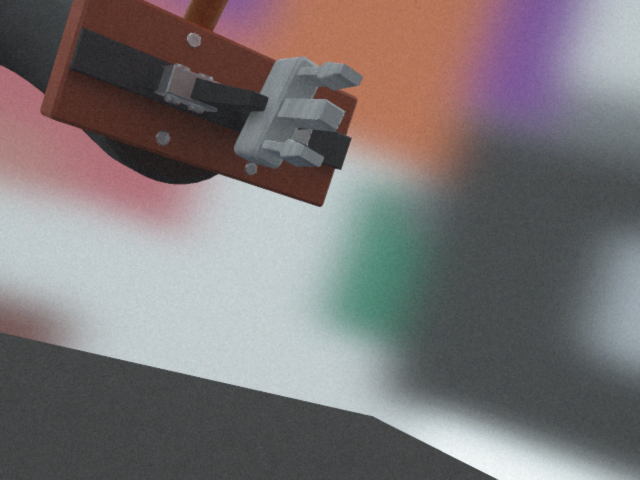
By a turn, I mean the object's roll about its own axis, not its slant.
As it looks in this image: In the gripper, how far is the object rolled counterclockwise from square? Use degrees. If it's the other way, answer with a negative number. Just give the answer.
-9
